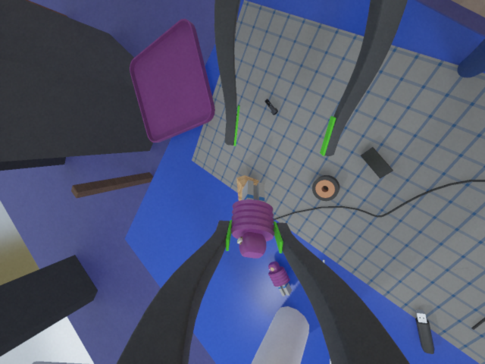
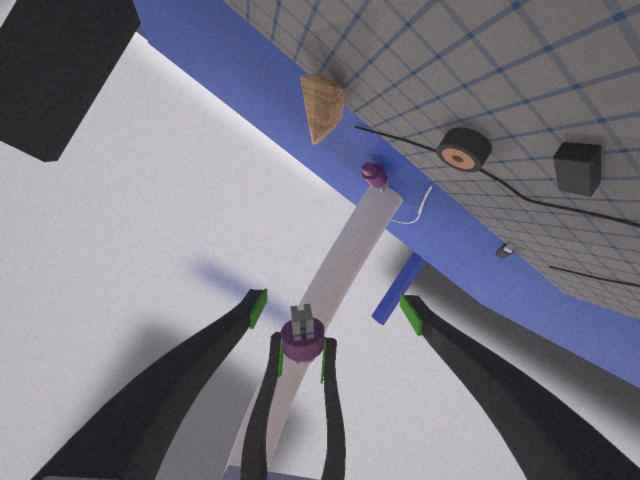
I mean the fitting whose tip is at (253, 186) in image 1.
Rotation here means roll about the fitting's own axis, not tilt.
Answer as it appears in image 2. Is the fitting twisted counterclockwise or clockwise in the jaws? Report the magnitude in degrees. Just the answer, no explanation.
counterclockwise, 18 deg
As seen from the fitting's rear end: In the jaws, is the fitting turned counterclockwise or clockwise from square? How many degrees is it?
clockwise, 18 deg
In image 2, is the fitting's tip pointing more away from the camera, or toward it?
toward
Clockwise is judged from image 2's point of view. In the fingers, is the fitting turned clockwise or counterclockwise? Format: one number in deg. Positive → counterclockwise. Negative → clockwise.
18
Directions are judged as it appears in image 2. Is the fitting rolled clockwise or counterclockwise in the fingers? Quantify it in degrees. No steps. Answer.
counterclockwise, 18 deg
